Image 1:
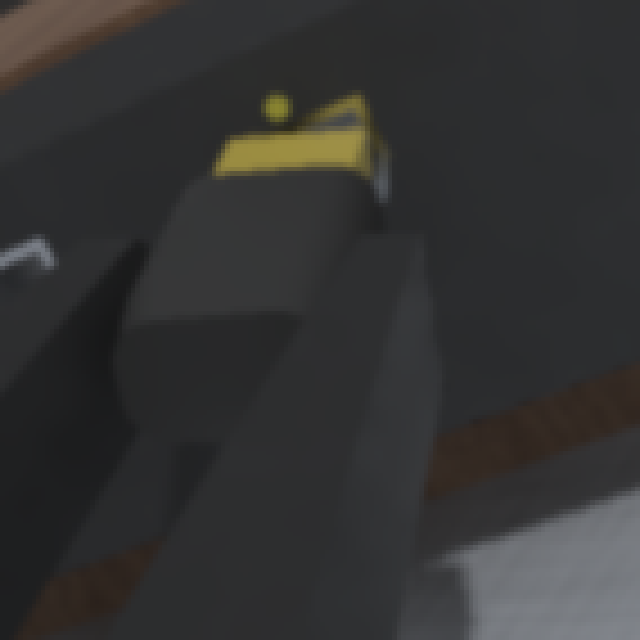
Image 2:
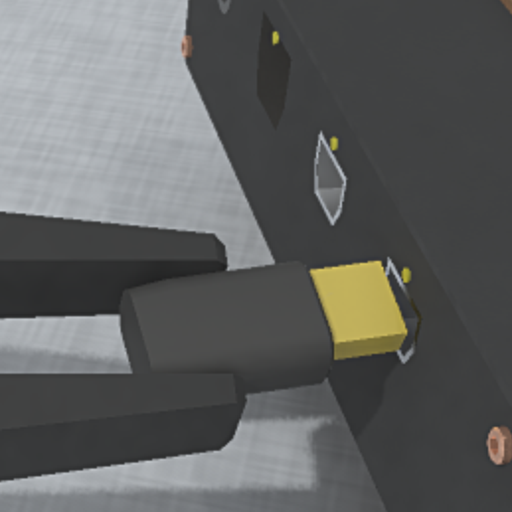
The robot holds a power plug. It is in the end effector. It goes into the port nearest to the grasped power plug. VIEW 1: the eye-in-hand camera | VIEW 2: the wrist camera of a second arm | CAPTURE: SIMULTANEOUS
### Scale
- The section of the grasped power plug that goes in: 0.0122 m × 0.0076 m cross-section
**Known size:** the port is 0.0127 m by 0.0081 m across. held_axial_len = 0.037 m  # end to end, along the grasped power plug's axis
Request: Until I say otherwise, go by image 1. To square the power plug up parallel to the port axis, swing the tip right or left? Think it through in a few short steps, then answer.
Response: Tip at (304, 172)
30 mm back along its center line: (241, 334)
If it were straight, that would be at (207, 339)
The difference has a component of 33.5 px right
At about 12.61 px/mm, that's 33.5 / 12.61 = 2.7 mm
Its back end leans asin(2.7 / 30) = 5° that way, so its tip points left
Final answer: Right
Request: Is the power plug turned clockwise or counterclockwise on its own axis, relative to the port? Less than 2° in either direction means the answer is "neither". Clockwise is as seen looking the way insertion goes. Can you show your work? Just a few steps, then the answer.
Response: Across its tip, its midline runs from (238, 178) to (371, 167)
Matched to the port, that would run from (245, 200) to (364, 145)
So it's rolled about 20° clockwise
Final answer: Clockwise
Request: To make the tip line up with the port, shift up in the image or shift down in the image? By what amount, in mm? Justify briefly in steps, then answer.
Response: Tip at (304, 172), port at (313, 172)
Gap along the axis ≈ 1.8 mm
Pushed straight in, it lands at (309, 164)
Its miss has a component of 8.4 px up in the image
Scale that way ≈ 10.47 px/mm
Offset = 8.4 / 10.47 = 0.8 mm
Final answer: Down, 0.8 mm
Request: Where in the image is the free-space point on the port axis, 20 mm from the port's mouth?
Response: (254, 275)
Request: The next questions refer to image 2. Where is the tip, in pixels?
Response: (387, 311)
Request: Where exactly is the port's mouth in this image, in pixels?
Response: (399, 315)
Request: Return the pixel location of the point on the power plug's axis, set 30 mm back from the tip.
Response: (180, 340)
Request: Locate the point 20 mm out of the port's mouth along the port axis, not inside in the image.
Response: (259, 324)
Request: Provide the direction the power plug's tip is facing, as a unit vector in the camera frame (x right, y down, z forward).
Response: [0.98, -0.14, 0.10]
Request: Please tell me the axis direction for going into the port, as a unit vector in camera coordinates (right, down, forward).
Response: [1.00, -0.07, 0.05]
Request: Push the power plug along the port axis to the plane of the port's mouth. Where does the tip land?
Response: (400, 310)
